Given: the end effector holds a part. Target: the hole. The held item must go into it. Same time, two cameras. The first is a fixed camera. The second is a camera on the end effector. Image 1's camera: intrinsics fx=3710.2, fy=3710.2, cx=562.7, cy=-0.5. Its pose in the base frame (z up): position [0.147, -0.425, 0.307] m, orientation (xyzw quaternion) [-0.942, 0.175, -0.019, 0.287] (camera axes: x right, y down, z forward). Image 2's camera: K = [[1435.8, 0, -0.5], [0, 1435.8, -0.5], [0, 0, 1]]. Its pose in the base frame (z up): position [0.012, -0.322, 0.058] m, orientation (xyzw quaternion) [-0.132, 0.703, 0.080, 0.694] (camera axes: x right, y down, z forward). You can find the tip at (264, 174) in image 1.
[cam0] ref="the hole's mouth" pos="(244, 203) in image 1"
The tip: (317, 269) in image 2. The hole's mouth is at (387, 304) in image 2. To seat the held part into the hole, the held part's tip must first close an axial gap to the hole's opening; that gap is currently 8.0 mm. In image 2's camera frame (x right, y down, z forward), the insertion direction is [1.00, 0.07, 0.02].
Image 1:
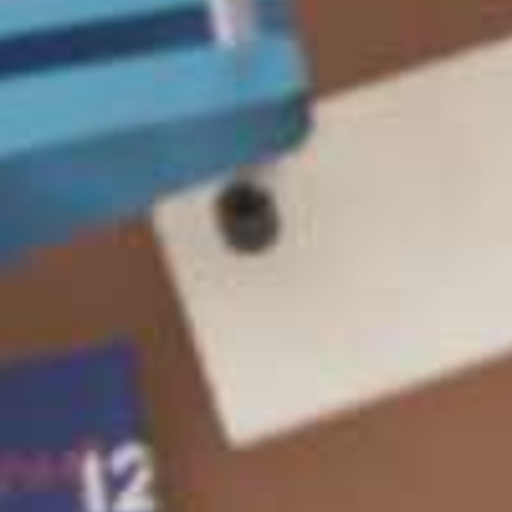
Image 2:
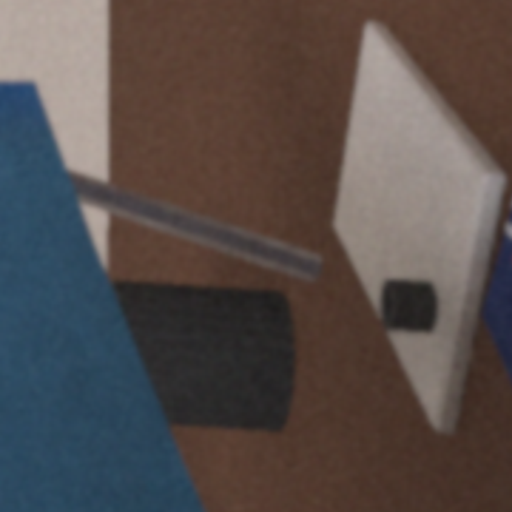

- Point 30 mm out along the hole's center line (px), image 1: (196, 31)
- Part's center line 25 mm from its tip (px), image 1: (250, 98)
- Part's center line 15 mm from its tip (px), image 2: (198, 228)
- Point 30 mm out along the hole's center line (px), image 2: (127, 287)
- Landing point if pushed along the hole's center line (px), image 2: (386, 274)
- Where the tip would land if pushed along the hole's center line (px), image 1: (275, 218)
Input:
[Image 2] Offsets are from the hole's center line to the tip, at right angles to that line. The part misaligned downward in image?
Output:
No
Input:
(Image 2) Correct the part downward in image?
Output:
Yes
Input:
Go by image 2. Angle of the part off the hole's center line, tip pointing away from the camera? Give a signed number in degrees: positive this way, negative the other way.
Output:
8
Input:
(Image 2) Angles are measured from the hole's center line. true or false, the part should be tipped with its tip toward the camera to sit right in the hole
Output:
true
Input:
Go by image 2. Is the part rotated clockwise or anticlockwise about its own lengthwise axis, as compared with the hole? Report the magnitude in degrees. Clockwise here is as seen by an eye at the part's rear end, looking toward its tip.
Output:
Can't tell exactly from this view: somewhere between 12° clockwise and 24° anticlockwise. I'd look again from closer, or from another side.
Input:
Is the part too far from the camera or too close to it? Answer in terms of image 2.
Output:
Too far from the camera, by 1 mm.
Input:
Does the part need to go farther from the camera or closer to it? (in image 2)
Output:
Closer to the camera, by 1 mm.
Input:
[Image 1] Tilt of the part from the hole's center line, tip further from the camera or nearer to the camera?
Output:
Further
